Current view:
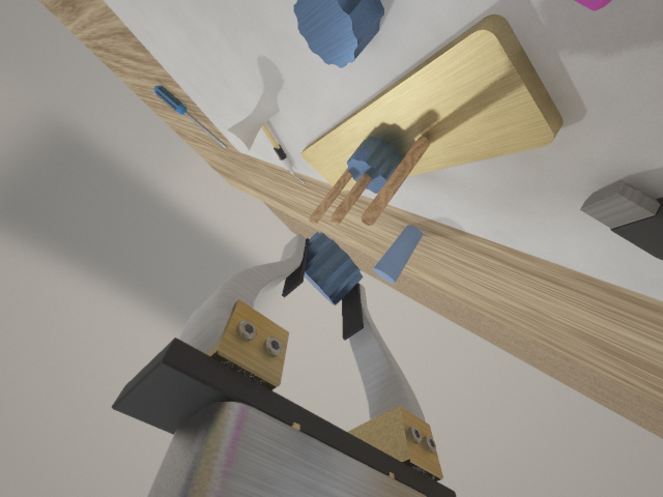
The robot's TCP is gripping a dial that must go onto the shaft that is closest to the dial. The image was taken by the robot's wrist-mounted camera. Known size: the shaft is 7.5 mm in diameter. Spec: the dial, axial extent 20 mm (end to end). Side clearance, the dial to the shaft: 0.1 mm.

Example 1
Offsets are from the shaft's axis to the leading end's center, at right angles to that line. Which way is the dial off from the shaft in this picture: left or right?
left
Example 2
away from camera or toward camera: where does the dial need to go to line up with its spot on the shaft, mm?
toward camera, 5.7 mm
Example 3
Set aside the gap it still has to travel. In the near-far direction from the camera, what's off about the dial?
It's too far from the camera.
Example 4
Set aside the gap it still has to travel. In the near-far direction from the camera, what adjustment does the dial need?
Move it nearer the camera.
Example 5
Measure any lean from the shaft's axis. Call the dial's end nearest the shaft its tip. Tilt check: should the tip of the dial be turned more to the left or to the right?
left
